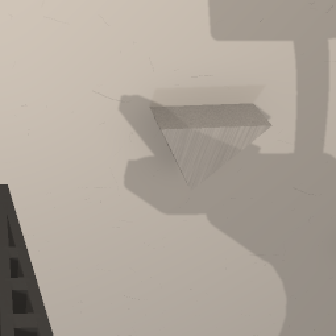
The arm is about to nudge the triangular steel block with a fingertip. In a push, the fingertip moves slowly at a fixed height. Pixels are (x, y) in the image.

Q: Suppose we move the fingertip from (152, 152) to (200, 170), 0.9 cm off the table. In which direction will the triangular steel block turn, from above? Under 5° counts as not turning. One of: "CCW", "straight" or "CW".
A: CCW
